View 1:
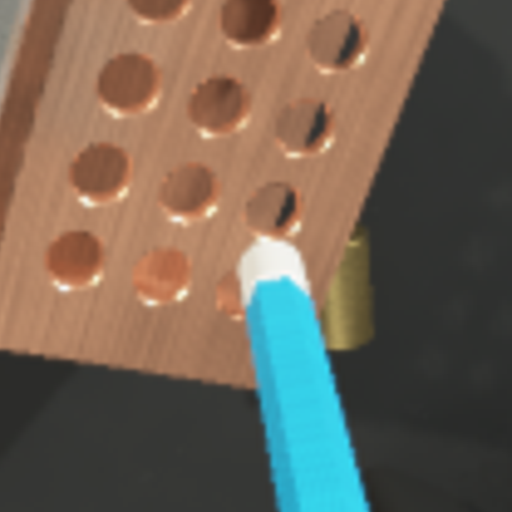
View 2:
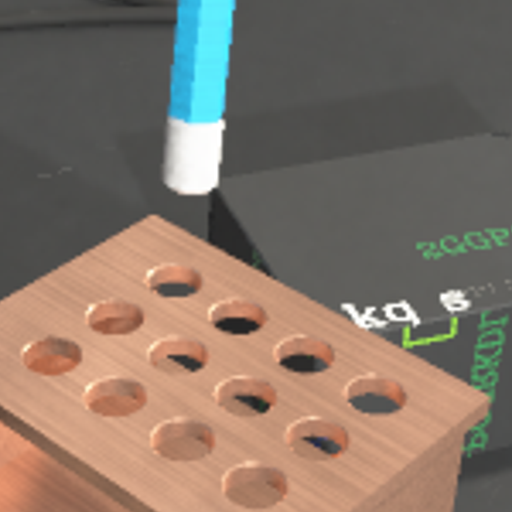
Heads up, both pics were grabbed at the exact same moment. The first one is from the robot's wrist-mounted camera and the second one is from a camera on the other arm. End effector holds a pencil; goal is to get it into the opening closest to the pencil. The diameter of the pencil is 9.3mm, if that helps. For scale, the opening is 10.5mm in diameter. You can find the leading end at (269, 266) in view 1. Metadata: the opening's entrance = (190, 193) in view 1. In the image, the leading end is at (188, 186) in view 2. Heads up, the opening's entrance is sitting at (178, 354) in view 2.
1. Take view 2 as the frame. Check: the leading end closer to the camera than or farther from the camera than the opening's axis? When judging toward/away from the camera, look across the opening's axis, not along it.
closer
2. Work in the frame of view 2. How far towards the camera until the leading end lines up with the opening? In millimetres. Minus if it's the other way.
-4
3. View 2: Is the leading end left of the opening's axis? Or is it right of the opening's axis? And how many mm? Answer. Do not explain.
right, 1 mm
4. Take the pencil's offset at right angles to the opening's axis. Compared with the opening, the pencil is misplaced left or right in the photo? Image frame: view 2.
Right
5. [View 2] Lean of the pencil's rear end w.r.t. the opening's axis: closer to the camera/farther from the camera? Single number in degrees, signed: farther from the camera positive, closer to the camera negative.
10.4
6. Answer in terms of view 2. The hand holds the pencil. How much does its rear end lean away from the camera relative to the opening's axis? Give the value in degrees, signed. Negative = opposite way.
10.4
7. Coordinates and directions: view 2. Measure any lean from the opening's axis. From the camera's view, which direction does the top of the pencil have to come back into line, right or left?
Left
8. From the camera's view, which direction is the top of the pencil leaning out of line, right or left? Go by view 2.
Right
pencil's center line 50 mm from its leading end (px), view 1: (309, 447)
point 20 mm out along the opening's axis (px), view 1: (218, 235)
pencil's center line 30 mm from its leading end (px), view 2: (205, 12)
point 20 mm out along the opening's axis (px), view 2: (180, 266)
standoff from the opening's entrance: 39 mm
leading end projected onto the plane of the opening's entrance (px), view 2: (184, 368)
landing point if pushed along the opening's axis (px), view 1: (207, 178)
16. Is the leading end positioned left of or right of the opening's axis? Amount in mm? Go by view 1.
right, 3 mm
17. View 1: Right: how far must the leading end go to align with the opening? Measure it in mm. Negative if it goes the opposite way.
-3
